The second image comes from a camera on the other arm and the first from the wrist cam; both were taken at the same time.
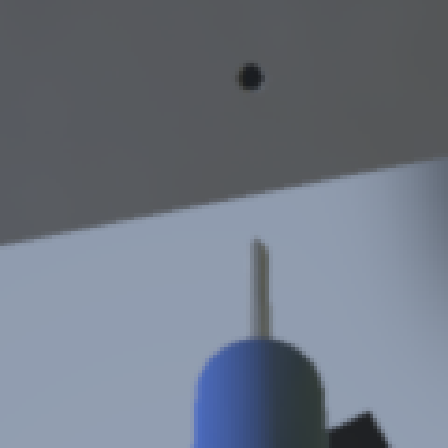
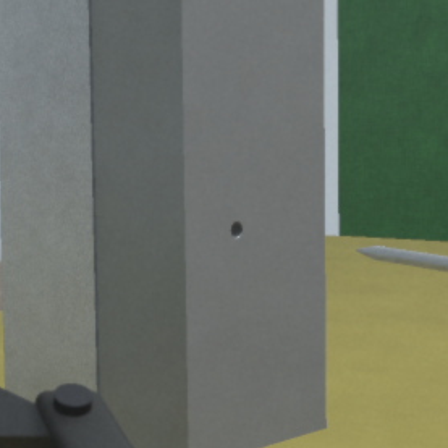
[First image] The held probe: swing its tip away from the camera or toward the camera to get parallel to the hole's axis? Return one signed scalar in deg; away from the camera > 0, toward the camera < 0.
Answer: 0
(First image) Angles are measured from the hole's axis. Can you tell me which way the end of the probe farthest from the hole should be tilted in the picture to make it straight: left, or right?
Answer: Left
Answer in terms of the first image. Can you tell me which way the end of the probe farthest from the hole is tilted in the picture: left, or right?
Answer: Right
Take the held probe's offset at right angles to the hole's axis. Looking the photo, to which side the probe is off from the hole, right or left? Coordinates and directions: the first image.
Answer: Right
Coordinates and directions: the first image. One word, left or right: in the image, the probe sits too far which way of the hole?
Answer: right
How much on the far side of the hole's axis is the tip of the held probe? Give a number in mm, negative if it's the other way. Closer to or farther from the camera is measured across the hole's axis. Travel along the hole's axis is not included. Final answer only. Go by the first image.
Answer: 6.3
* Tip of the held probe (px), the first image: (256, 239)
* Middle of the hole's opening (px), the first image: (251, 78)
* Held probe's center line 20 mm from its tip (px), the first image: (258, 323)
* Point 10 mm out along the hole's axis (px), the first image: (248, 107)
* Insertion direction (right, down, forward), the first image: [0.05, -0.58, 0.82]
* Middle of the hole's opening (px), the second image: (236, 229)
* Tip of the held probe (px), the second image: (356, 249)
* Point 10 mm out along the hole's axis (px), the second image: (280, 234)
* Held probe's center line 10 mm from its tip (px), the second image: (415, 259)
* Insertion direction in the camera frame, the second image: [-0.56, -0.04, 0.83]
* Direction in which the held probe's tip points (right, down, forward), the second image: [-0.55, -0.08, 0.83]
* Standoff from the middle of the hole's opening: 30.2 mm
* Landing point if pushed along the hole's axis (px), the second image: (211, 233)
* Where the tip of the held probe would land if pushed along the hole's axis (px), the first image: (265, 136)
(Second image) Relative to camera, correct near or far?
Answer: Far
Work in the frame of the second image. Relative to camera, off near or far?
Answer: Near
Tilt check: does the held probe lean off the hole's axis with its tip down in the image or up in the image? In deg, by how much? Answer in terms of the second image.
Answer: 2° up
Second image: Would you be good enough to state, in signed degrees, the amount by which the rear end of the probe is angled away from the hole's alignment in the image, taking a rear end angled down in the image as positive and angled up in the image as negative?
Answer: +2°
